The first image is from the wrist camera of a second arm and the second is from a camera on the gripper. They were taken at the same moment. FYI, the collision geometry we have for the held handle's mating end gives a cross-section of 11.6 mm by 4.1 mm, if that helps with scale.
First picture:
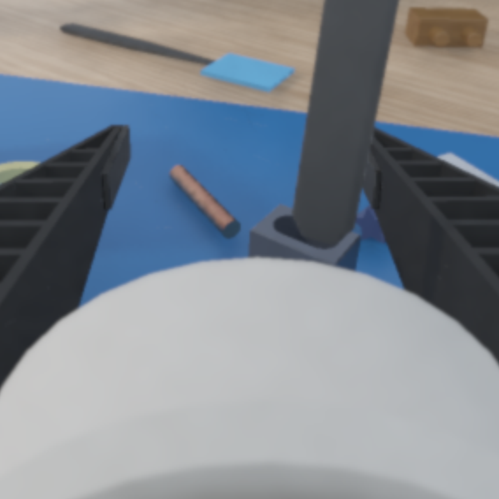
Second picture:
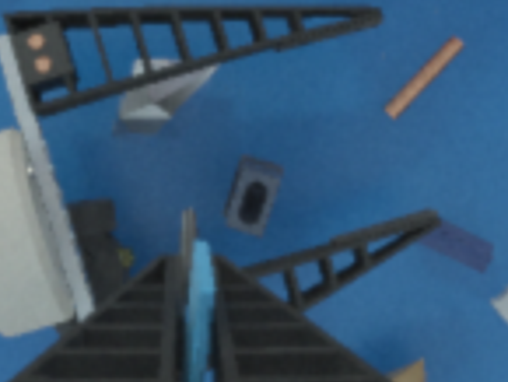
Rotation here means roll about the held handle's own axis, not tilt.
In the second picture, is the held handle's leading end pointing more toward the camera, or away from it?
away
